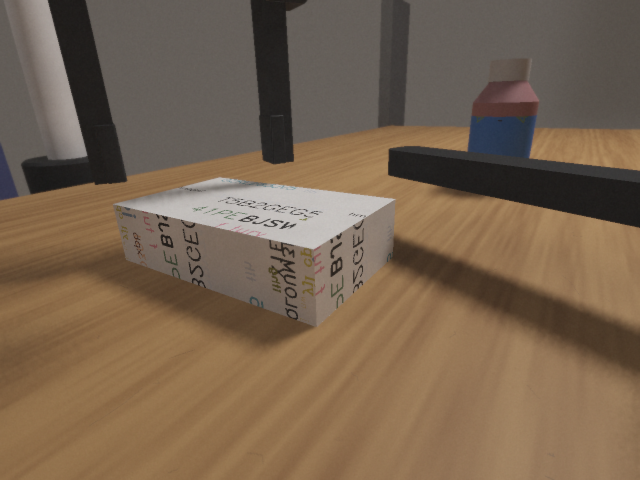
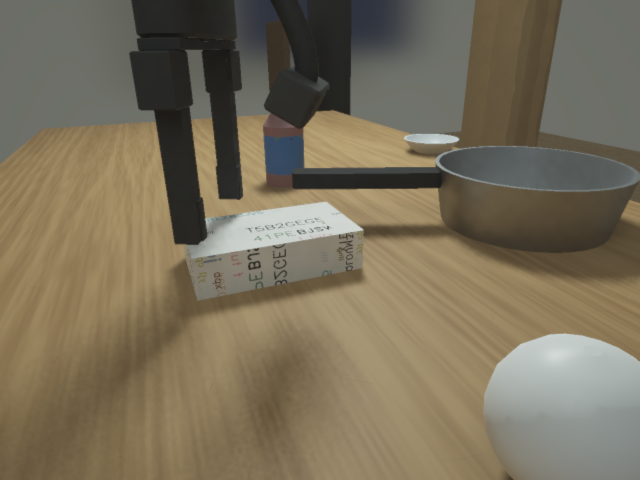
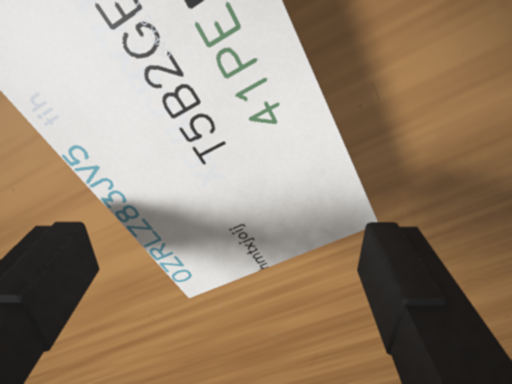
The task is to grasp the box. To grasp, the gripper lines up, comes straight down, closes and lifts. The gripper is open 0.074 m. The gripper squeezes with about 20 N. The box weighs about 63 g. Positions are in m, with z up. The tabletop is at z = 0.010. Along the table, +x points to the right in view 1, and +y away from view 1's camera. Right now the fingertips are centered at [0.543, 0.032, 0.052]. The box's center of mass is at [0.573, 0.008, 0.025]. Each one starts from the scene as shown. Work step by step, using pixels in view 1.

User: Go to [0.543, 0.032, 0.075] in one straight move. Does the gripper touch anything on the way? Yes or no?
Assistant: Path of the gripper's tip: [203, 170] to [196, 124]
Height above the table: 0.042 m to 0.065 m
Nothing is in the way.
Answer: No

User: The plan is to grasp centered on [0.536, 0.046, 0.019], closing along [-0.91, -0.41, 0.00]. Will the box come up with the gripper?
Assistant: Open fingertips: [139, 231] and [265, 212]
Their height above the table: 0.009 m
Way in: clear.
The fingers overlap it by 0.022 m from their tips.
They meet a corner or a slope.
That's too steep for friction to hold.
Answer: No.
